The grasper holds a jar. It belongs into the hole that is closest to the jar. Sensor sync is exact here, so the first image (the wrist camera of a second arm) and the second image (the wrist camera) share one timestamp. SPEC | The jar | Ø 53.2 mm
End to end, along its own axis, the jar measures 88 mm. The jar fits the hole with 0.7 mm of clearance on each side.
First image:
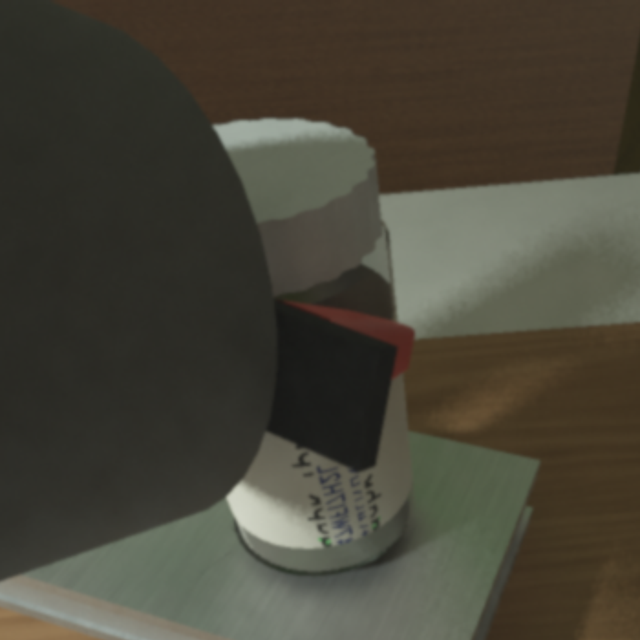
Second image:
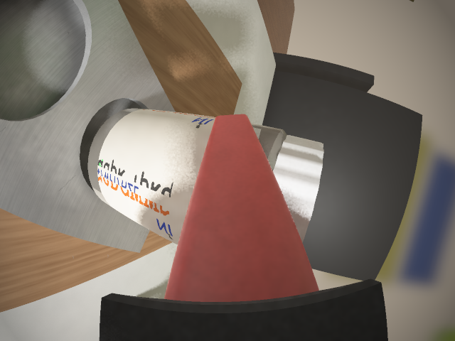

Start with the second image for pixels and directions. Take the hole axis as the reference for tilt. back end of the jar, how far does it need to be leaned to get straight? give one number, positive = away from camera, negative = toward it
+2°
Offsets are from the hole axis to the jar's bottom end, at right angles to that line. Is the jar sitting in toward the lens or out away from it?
out
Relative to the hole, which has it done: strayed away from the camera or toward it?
away
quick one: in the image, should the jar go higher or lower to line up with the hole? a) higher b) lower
a
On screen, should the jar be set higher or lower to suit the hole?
higher
